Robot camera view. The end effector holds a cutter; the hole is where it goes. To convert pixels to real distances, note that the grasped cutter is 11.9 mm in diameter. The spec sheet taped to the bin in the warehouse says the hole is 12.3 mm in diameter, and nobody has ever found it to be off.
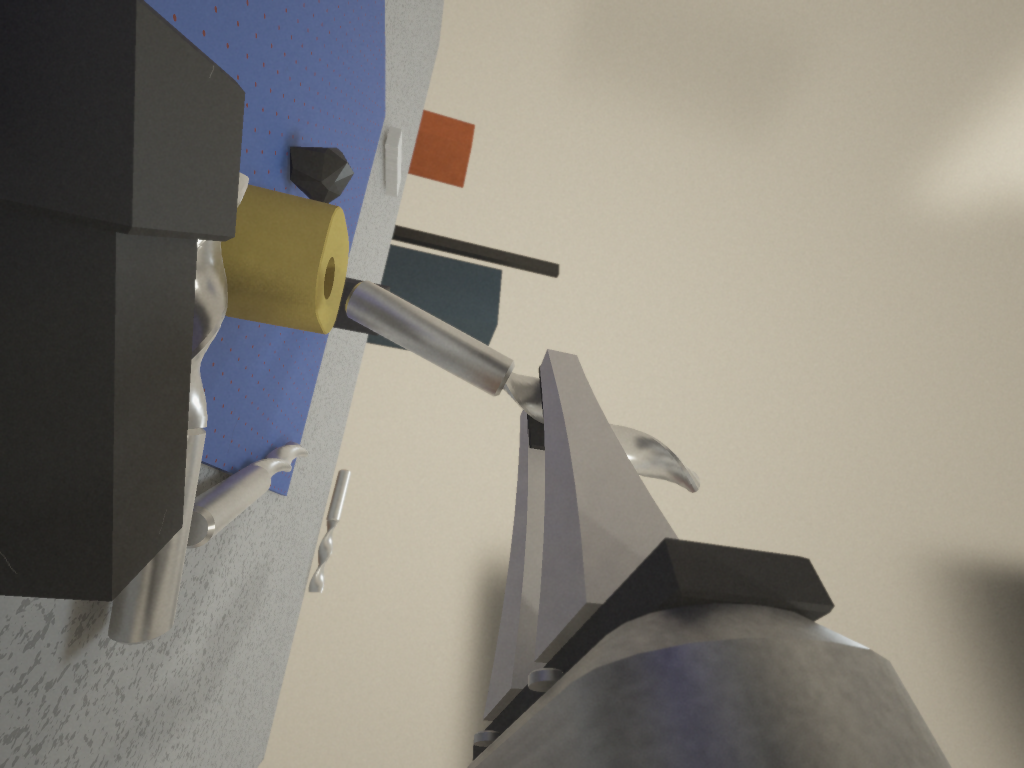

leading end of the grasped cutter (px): (355, 297)
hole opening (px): (329, 278)
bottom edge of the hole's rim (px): (326, 299)
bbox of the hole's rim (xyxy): [323, 257, 334, 299]
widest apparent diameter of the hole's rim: 43 px
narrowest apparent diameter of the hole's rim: 9 px
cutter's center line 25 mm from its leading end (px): (432, 339)
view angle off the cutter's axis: 69°
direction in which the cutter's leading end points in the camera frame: [-0.88, -0.48, -0.01]
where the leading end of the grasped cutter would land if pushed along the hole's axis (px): (323, 290)
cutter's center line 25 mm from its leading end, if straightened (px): (443, 315)

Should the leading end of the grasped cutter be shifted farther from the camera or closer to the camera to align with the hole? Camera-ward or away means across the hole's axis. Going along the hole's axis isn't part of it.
farther

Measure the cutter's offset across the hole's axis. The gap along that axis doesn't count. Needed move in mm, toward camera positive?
-5.5 mm

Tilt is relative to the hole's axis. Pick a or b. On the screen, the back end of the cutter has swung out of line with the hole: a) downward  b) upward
a

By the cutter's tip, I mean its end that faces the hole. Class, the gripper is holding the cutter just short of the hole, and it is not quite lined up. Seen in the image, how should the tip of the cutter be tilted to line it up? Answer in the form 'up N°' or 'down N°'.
down 17°

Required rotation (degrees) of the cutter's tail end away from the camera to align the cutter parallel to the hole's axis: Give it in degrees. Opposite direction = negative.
+14

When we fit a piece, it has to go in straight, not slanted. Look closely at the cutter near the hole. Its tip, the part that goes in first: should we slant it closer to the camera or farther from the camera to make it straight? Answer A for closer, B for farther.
A
